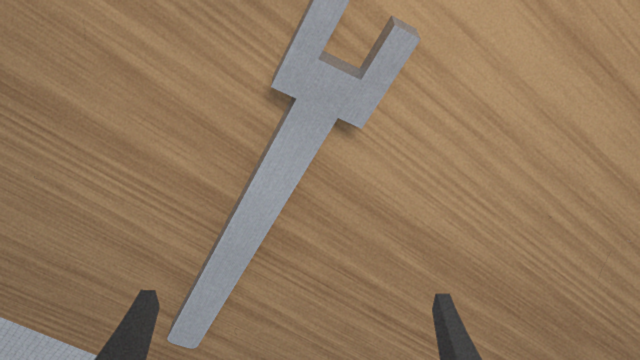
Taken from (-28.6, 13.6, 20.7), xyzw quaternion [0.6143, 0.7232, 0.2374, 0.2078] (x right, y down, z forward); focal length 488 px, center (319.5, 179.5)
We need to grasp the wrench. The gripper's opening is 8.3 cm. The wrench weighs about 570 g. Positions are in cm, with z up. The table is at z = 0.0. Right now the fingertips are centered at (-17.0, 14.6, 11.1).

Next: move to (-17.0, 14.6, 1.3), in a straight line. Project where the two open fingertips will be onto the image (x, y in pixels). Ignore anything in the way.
(215, 129) and (396, 131)

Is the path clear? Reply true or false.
true
